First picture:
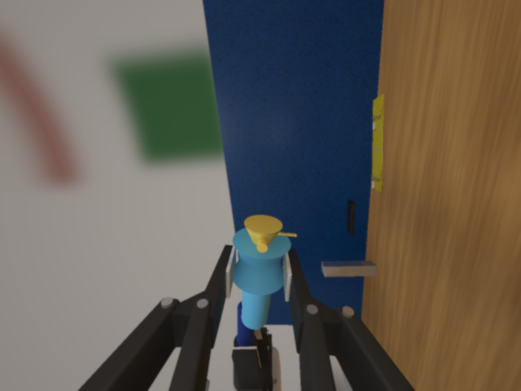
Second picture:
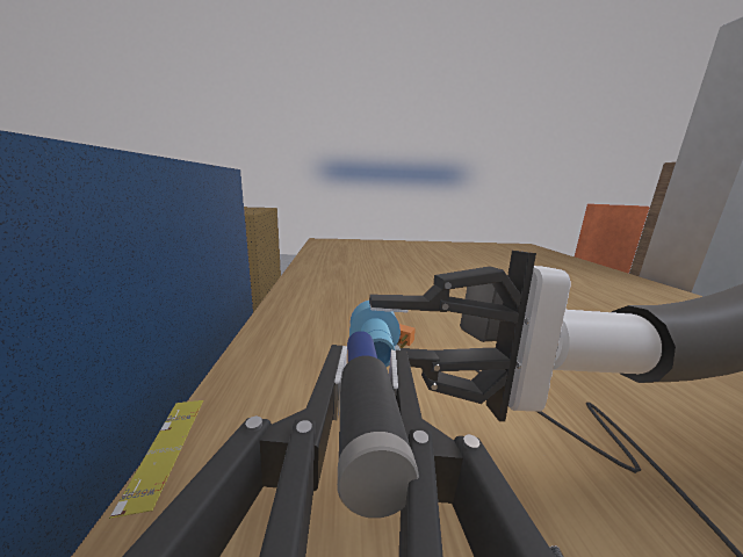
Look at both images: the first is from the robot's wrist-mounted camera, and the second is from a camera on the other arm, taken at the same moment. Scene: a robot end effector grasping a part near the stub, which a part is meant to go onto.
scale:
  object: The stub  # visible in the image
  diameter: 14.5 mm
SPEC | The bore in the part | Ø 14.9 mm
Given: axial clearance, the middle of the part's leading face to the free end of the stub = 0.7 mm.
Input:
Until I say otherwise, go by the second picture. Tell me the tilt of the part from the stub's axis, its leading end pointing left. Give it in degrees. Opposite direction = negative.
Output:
1.9
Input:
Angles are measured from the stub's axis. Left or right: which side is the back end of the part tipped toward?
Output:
Right
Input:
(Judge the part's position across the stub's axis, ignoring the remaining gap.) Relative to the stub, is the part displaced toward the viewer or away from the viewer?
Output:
Away from the viewer
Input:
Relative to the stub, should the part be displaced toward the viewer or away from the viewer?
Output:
Toward the viewer
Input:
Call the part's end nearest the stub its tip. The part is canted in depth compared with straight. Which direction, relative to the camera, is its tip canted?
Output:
Toward the camera
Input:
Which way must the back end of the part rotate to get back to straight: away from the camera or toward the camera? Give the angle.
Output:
Toward the camera, 2.9°
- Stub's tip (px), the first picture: x=246, y=304
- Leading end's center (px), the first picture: x=254, y=317
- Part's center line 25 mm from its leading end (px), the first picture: x=256, y=291
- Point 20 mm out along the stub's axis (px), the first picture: x=247, y=284
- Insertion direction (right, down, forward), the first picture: [-0.04, 0.95, 0.30]
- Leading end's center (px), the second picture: x=379, y=353
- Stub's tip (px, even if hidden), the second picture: x=360, y=342
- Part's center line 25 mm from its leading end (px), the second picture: x=376, y=339
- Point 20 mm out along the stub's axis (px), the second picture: x=358, y=329
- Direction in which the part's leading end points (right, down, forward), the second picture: [0.05, 0.13, -0.99]
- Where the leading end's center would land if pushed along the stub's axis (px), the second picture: x=379, y=354
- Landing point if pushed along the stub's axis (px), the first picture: x=254, y=318
